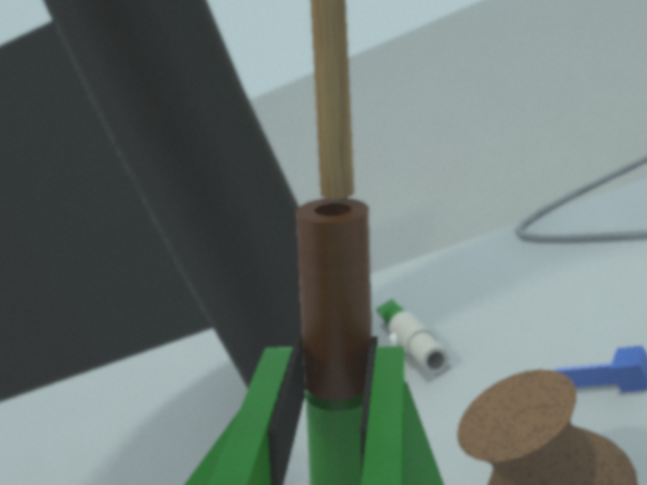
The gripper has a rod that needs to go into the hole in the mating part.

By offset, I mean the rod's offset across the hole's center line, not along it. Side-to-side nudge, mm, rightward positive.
-1 mm
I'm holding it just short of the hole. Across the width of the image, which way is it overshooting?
To the right.
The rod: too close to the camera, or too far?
Too far
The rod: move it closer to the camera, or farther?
Closer
